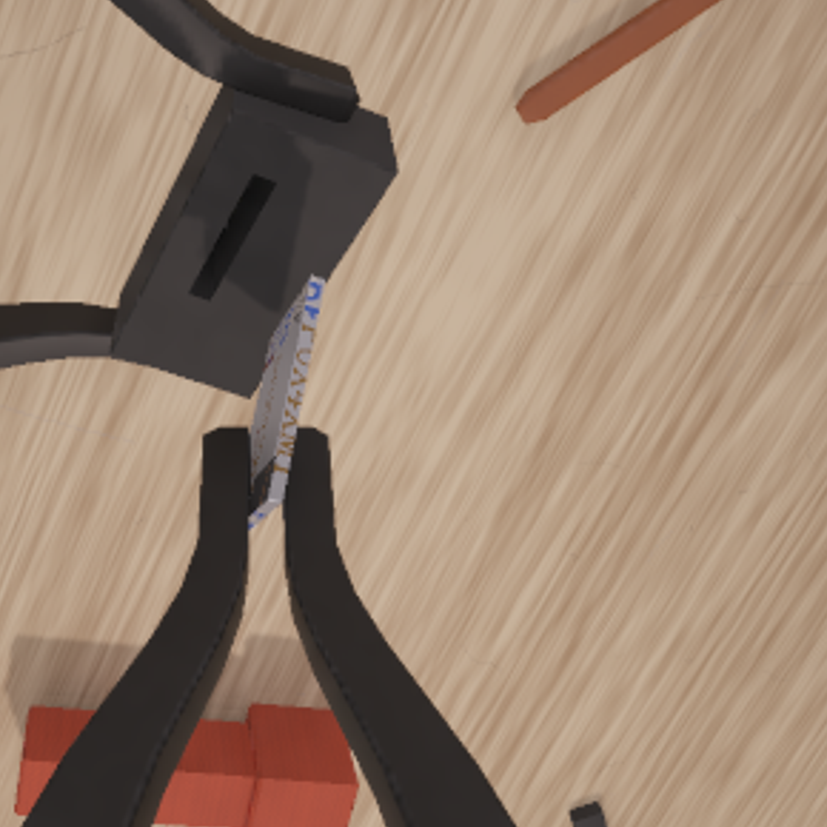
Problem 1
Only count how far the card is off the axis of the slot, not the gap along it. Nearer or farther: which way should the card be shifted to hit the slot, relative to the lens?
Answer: Nearer
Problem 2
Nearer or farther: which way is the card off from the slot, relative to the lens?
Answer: Farther
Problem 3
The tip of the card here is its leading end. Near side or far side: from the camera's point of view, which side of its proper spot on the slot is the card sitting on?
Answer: Far side
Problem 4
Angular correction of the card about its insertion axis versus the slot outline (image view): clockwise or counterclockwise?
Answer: clockwise
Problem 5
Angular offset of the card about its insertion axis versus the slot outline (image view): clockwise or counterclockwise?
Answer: counterclockwise
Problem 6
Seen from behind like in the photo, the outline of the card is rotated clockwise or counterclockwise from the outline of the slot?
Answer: counterclockwise
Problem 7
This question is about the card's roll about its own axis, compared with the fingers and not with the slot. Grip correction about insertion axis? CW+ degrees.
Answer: -14°
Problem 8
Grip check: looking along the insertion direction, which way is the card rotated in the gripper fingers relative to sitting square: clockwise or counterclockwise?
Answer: Clockwise
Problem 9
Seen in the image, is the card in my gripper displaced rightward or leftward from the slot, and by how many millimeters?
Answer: Rightward, 10 mm
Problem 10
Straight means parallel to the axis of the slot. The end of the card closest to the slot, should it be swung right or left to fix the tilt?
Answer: It should be swung left.
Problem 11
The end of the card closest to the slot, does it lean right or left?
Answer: It leans right.
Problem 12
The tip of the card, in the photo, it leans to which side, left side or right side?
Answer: right
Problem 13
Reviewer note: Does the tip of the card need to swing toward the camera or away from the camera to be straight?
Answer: The tip needs to swing 22° away from the camera.
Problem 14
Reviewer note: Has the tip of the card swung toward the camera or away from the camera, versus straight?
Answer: The tip has swung 22° toward the camera.
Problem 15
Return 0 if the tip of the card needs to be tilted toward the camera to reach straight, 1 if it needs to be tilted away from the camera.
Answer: 1
